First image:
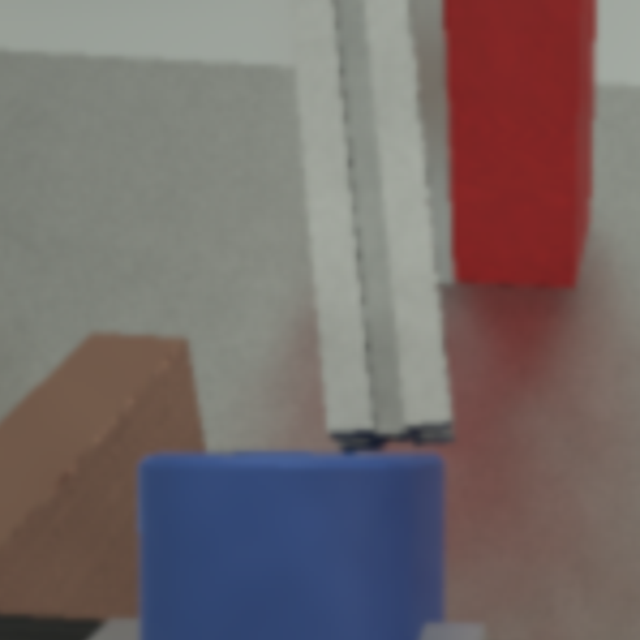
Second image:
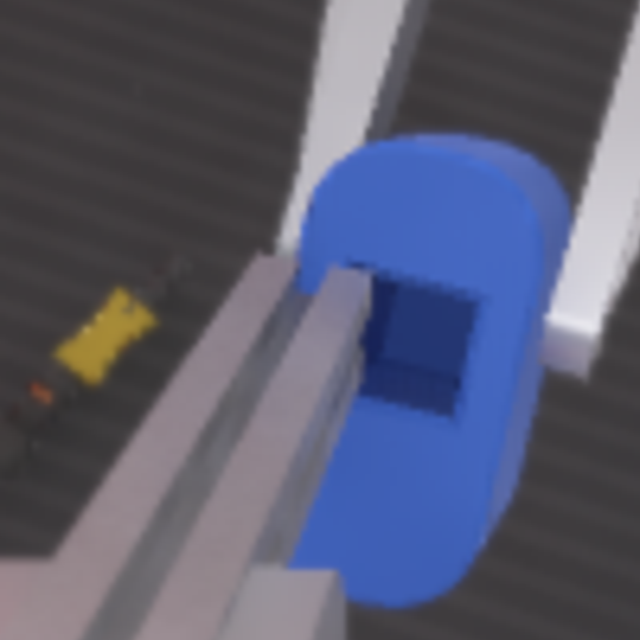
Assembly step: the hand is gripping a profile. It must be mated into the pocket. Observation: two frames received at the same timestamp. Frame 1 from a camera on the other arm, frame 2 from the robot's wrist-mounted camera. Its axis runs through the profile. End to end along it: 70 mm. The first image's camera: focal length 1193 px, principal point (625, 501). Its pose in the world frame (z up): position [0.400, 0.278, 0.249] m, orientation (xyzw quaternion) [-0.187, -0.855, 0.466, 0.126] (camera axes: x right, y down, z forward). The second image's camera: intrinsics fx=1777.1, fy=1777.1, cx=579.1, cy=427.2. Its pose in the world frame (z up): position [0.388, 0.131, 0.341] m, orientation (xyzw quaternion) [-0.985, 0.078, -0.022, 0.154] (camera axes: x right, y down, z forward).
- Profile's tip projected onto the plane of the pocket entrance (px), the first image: (394, 455)
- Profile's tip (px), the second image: (309, 318)
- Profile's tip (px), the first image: (394, 438)
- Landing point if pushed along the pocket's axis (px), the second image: (314, 316)
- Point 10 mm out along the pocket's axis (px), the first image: (298, 338)
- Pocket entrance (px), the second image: (404, 348)
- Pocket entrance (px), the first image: (299, 454)
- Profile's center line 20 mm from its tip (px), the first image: (373, 216)
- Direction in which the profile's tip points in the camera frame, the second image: [0.02, -0.37, 0.93]
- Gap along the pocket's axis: 1.5 mm

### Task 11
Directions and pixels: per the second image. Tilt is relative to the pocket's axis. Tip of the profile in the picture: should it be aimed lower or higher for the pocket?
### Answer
lower
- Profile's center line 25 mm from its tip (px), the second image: (253, 427)
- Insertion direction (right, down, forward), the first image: [-0.01, 1.00, 0.05]
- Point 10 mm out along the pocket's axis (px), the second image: (380, 365)

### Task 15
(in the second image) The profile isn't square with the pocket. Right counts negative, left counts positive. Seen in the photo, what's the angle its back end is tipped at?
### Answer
-4°

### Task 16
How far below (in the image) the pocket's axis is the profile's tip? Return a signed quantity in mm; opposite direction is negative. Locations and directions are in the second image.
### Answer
-2.7

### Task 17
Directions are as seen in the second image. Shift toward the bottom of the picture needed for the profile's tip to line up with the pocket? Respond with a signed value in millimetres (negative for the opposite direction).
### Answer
2.7
